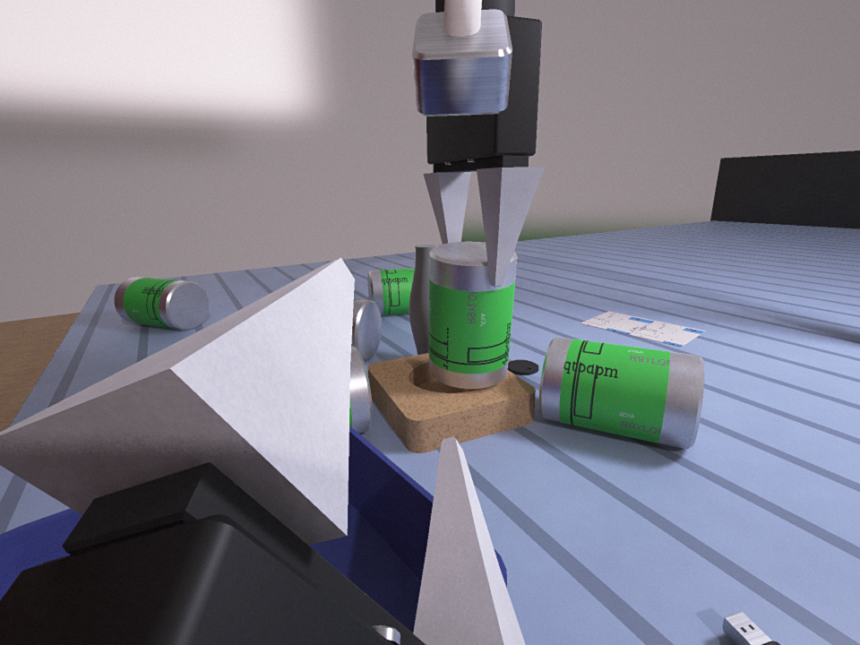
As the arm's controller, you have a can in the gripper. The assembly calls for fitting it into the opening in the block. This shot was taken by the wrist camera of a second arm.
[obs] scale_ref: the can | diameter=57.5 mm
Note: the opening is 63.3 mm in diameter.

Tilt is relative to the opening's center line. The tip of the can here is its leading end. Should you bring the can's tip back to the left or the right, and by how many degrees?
The right, 1.8°
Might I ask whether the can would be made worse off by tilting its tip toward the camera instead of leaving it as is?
No
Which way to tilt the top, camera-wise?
Away from the camera.
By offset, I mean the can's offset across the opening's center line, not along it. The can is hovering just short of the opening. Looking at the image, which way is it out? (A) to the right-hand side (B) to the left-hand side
A
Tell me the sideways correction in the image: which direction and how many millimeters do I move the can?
Left, 12.6 mm
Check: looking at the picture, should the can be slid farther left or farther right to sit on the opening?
Farther left
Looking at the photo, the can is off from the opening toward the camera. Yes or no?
Yes
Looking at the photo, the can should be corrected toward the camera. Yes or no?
No
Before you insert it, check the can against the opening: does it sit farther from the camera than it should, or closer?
Closer
